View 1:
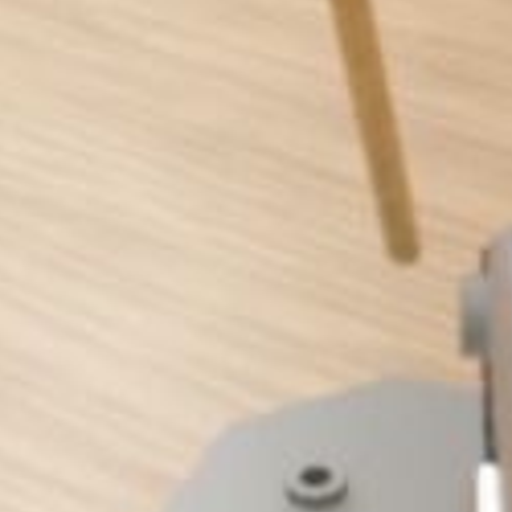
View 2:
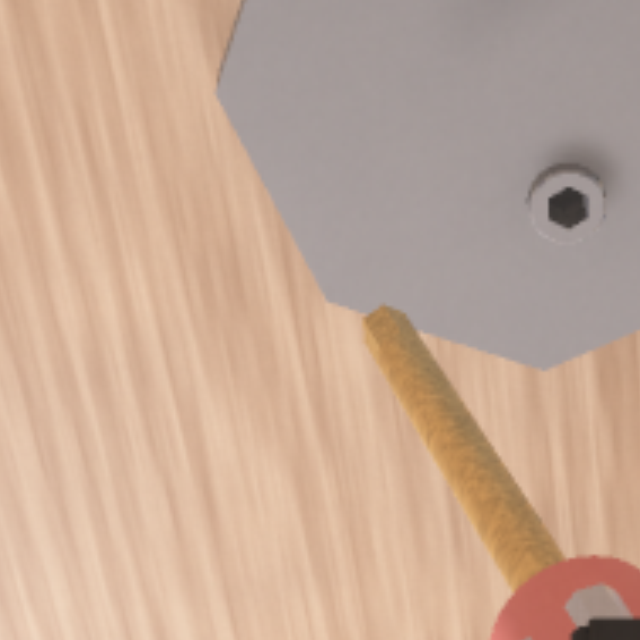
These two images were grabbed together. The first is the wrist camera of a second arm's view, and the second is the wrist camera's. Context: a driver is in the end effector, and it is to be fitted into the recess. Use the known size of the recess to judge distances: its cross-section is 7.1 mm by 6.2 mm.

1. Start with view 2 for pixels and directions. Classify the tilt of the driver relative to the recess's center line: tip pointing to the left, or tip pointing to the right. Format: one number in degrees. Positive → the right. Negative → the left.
-12
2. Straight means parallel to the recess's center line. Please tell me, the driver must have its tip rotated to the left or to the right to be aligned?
To the right.
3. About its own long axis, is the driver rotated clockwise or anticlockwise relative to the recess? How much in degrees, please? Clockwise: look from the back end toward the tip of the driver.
clockwise, 1 degree
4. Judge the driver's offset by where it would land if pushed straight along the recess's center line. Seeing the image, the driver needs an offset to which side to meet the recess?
The right
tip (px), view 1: [405, 256]
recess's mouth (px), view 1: [315, 476]
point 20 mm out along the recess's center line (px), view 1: [308, 390]
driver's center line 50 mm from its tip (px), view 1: [356, 32]
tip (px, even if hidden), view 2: [383, 326]
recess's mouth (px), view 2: [568, 208]
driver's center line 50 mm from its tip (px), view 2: [489, 495]
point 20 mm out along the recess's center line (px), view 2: [584, 260]
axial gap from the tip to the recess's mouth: 34.0 mm
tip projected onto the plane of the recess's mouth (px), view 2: [376, 229]
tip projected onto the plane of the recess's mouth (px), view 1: [411, 403]
